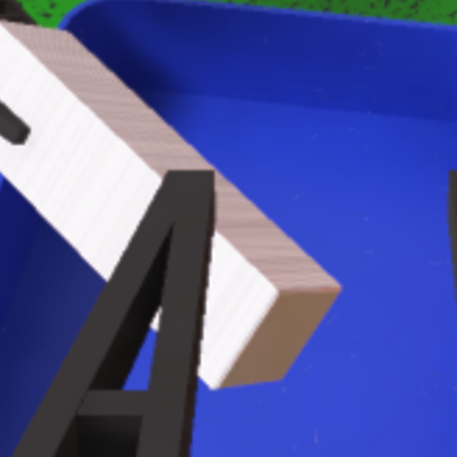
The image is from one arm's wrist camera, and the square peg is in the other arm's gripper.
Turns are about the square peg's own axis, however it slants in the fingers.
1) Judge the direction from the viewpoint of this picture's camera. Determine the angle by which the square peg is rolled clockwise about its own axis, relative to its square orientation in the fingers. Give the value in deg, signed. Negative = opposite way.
9

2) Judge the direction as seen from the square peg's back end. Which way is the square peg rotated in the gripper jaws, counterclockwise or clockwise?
Counterclockwise

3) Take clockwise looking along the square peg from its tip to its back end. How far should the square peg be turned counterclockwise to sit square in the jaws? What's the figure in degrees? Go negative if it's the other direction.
9
